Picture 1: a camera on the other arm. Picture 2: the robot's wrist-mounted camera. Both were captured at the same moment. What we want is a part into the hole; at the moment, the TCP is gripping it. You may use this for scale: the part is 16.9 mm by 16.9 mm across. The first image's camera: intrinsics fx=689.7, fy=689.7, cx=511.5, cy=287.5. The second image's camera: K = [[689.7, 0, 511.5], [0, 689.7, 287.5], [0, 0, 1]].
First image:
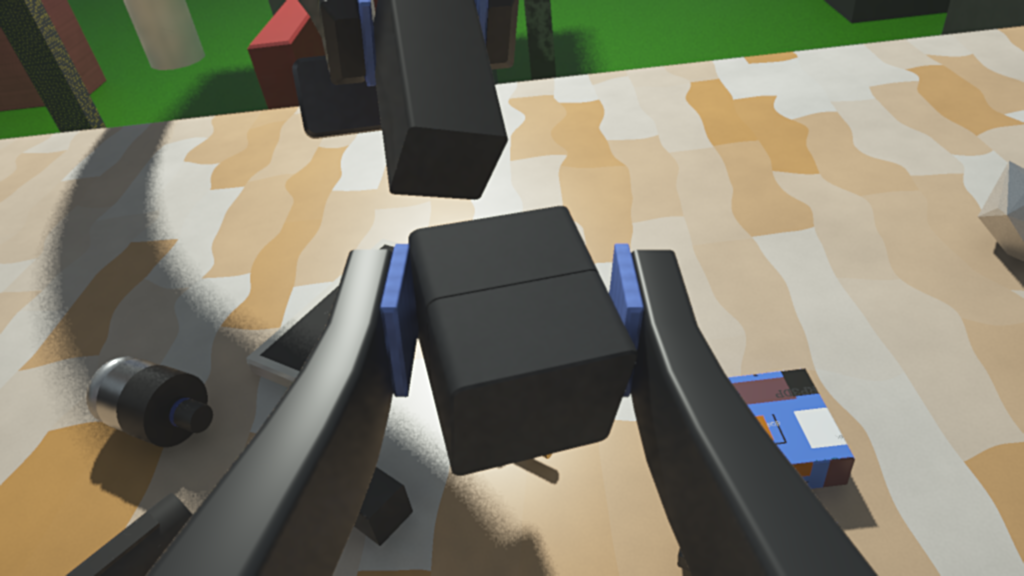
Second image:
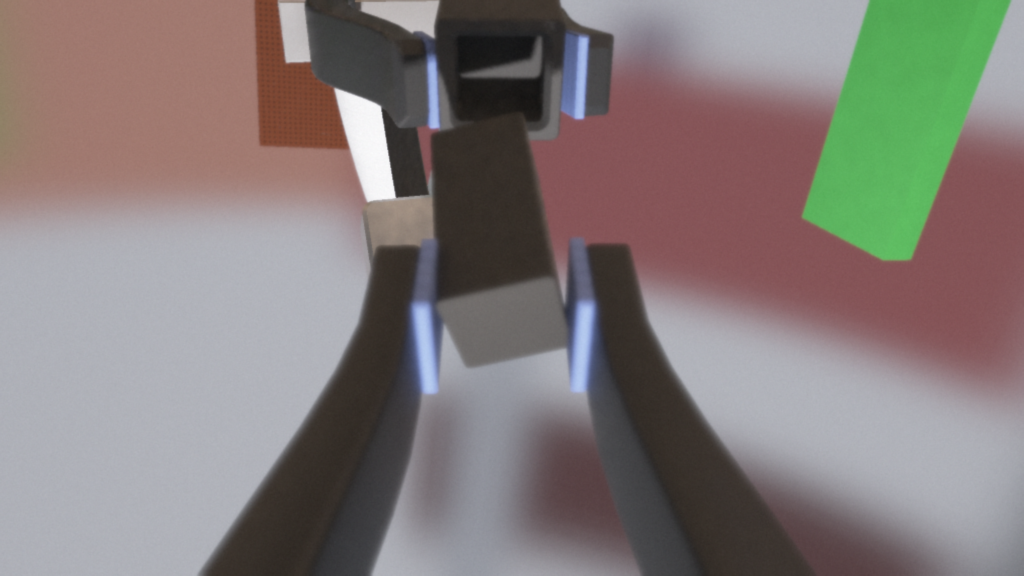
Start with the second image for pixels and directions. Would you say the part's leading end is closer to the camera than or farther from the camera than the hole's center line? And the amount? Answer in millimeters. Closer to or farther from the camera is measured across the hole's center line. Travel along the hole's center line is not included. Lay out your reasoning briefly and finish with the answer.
The second image: tip at (486, 159), hole at (499, 83)
The first image: tip at (447, 166), hole at (487, 270)
Let g be the gap along the axis, d the offset away from the second image's camera, and s the offset to the right in the second image
s ≈ -2.3 mm
In the second image it looks 13.4 mm out along the axis: 0.38 g + 0.92 d + 0.02 s = 13.4
In the first image it looks 18.7 mm out along the axis: 0.78 g + 0.61 d - 0.15 s = 18.7
Solving: g = 17.9 mm, d = 7.2 mm
=> 7.2 mm farther

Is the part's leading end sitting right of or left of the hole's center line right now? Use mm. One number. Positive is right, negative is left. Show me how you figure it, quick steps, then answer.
Tip at (486, 159), hole at (499, 83)
Gap along the axis ≈ 18.1 mm
Pushed straight in, it lands at (488, 116)
Its miss has a component of 11.4 px left
Scale that way ≈ 4.97 px/mm
Offset = 11.4 / 4.97 = 2.3 mm
=> -2.3

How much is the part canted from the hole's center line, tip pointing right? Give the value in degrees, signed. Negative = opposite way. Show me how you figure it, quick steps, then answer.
Tip at (486, 159)
30 mm back along its center line: (501, 279)
If it were straight, that would be at (484, 256)
The difference has a component of 17.4 px right
At about 6.54 px/mm, that's 17.4 / 6.54 = 2.7 mm
Its tail end leans asin(2.7 / 30) = 5° that way, so its tip points left
=> -5

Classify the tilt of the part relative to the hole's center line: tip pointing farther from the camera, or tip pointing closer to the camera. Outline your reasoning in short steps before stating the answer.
If it were straight, the part would be seen about 29° from end-on
It's seen about 38° from end-on
Its tail end leans 38 - 29 = 9° farther from the camera, so its tip points closer to the camera
=> closer

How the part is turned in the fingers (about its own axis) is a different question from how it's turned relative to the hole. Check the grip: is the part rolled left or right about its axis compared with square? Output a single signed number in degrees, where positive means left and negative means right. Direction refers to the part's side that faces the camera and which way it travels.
13

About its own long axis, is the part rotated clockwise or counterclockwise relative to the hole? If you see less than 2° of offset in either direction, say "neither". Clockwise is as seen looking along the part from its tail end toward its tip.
counterclockwise

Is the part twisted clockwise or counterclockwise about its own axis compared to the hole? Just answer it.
counterclockwise
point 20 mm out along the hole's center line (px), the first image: (458, 187)
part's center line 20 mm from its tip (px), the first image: (432, 82)
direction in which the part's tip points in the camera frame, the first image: [0.18, 0.85, -0.49]
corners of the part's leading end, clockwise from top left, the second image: (428, 133), (522, 110), (540, 183), (455, 203)
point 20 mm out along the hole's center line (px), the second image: (500, 129)
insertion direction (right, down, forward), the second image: [-0.02, -0.63, 0.78]
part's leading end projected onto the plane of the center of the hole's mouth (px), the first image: (474, 242)

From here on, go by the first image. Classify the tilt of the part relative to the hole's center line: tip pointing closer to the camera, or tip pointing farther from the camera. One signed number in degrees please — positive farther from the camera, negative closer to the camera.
8

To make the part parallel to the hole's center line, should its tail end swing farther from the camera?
yes

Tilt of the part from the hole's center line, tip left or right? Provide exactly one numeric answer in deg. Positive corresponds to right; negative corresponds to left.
-7

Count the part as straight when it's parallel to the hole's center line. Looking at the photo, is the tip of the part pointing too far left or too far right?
It's pointing too far left.
